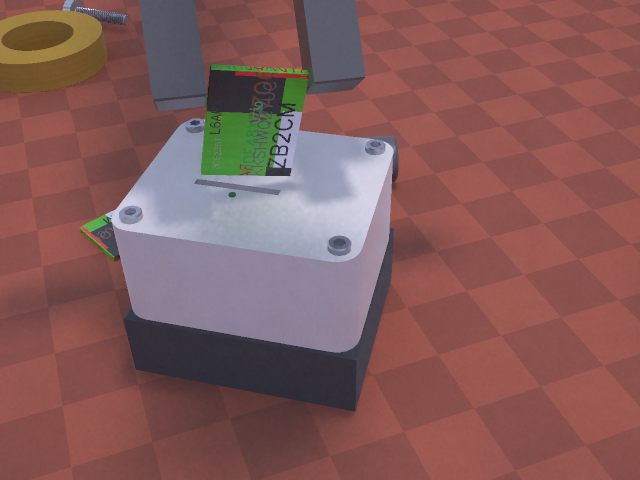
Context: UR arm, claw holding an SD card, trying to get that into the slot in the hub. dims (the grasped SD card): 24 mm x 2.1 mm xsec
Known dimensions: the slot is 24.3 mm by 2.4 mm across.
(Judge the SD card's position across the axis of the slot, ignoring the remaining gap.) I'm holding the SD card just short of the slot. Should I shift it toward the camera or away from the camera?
I should shift it away from the camera.

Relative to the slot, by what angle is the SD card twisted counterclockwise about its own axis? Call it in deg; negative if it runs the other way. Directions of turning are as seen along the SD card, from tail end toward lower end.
26.0

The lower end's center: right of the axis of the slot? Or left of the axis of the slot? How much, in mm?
3 mm right

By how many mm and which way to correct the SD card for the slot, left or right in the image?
3 mm left

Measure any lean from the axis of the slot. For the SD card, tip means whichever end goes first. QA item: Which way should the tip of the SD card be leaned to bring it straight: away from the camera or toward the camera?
The tip should be leaned 4.2° toward the camera.

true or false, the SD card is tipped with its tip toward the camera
false
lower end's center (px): (245, 173)
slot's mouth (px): (237, 186)
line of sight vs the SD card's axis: 52.7 deg
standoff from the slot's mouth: 5 mm
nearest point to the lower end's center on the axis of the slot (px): (235, 171)
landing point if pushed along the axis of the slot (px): (247, 188)
